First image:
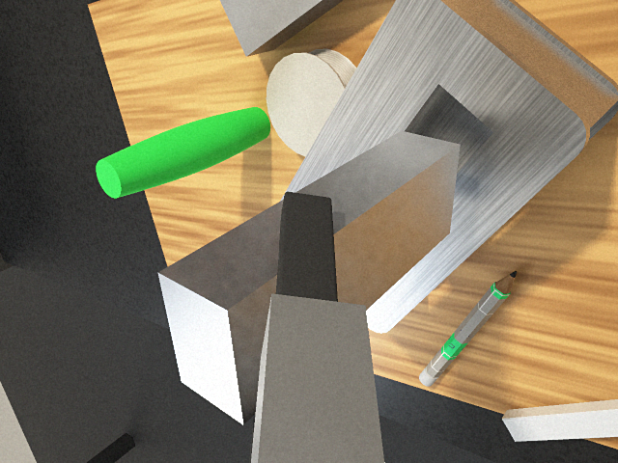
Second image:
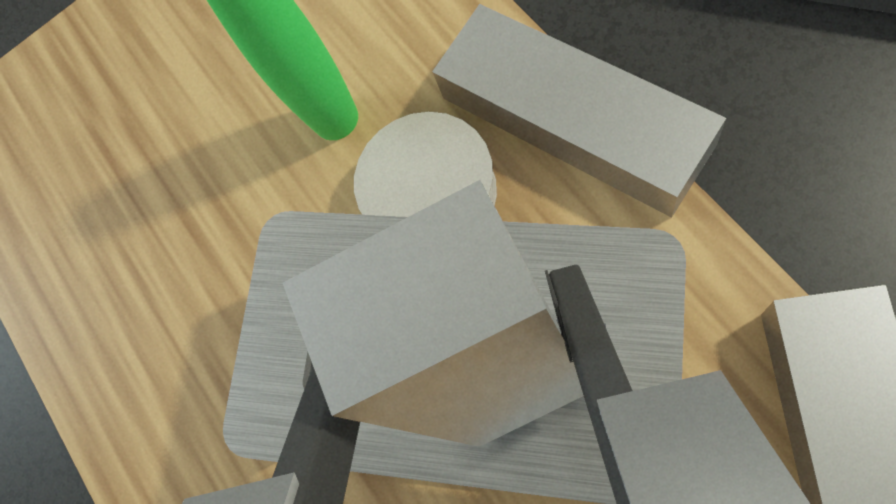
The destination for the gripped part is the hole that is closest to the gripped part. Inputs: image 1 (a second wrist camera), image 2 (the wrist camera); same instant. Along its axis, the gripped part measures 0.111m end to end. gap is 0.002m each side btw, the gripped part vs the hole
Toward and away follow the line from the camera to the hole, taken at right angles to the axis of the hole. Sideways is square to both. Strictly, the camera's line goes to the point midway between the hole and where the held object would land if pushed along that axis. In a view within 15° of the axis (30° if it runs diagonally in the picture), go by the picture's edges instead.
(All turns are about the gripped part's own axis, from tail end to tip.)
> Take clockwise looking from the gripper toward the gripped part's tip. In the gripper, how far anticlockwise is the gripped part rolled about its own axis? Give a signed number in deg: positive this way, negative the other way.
12

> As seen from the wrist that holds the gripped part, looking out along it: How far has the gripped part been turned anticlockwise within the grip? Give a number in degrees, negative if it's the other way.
12

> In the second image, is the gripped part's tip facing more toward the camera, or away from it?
away

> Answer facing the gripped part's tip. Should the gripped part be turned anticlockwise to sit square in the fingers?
yes
